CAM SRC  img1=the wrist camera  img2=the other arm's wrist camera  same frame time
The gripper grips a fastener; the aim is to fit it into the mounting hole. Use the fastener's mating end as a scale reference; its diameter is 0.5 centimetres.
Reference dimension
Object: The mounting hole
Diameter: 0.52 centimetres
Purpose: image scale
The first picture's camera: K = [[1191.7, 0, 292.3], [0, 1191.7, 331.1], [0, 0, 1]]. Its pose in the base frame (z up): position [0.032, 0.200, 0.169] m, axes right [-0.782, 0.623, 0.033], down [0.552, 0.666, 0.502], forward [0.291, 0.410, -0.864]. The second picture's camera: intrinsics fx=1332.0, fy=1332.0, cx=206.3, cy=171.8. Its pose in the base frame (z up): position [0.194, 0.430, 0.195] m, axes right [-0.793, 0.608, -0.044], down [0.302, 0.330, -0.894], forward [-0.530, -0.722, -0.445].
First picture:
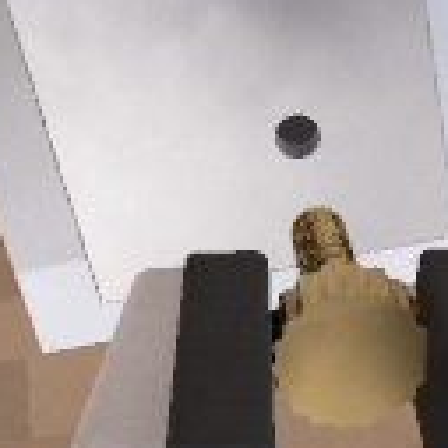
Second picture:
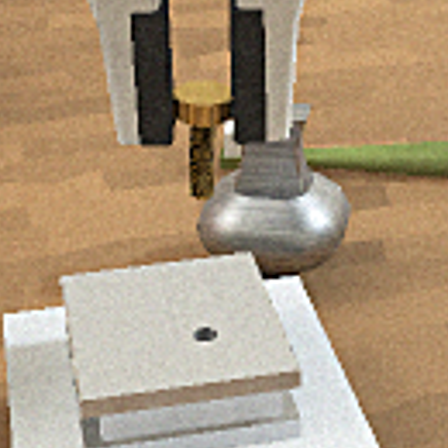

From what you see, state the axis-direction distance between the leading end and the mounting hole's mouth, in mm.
31 mm
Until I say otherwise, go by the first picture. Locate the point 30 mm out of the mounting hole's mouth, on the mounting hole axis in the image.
[309, 255]
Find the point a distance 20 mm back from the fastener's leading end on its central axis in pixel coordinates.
[347, 347]
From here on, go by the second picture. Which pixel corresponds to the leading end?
[201, 194]
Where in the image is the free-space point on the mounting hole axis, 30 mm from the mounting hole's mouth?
[198, 206]
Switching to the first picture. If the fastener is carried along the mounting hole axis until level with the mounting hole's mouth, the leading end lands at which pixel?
[303, 110]
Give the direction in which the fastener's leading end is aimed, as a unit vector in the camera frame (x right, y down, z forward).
[-0.10, -0.51, 0.86]
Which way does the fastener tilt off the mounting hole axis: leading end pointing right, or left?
Left
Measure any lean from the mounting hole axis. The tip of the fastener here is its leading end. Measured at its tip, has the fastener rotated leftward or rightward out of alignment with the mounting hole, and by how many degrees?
Leftward, 4°
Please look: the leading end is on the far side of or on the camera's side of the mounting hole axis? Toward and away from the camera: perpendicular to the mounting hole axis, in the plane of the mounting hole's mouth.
Camera's side
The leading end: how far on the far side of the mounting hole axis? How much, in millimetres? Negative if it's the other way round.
-3
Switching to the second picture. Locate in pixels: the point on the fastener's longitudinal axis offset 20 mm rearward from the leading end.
[203, 102]
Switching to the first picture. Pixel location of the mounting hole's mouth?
[297, 137]
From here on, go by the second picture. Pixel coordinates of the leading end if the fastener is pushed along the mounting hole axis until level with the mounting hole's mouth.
[208, 326]
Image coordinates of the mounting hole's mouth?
[204, 334]
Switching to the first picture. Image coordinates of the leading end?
[317, 230]
